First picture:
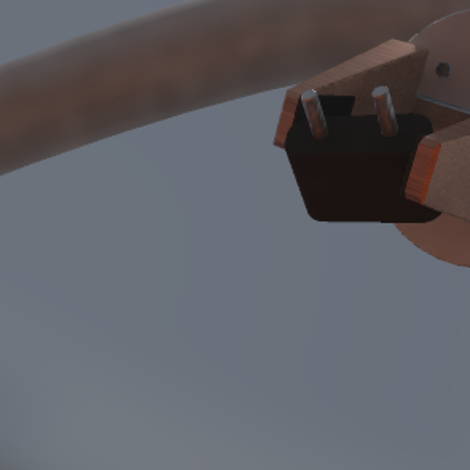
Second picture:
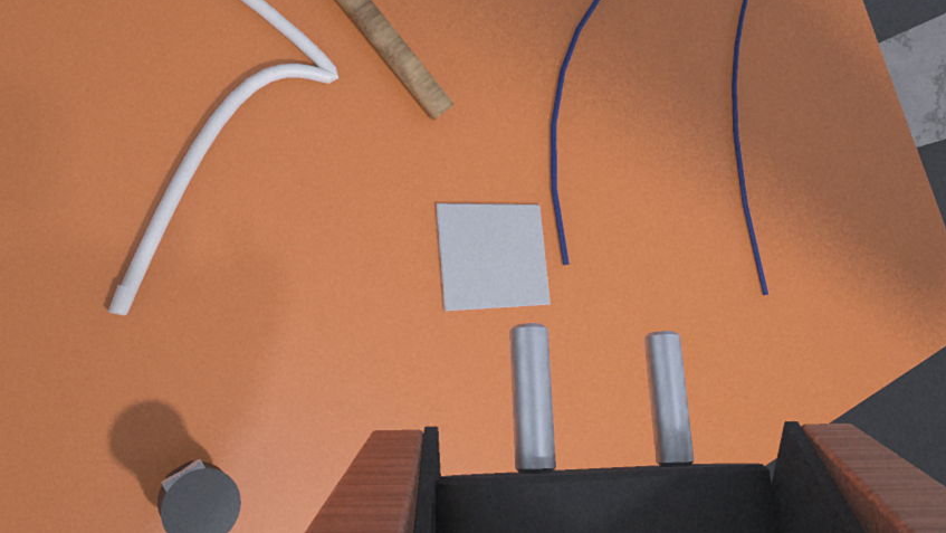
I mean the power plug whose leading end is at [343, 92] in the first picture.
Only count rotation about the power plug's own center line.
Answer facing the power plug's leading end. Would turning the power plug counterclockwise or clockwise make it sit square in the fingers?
Clockwise

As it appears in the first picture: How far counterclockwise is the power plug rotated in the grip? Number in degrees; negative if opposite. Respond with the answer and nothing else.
27

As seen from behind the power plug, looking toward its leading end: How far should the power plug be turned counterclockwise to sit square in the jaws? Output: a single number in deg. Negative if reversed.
27

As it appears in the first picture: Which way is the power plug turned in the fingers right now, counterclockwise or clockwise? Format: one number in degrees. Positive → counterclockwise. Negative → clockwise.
27
